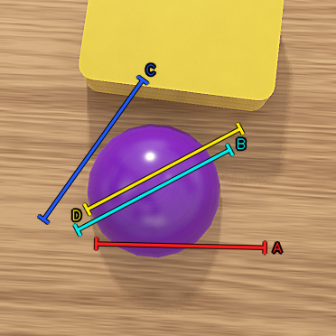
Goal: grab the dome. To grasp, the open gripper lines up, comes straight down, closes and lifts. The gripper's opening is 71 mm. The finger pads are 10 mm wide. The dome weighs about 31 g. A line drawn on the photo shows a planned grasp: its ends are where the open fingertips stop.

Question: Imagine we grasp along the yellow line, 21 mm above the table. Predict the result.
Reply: It slips out of the fingers as they lift.
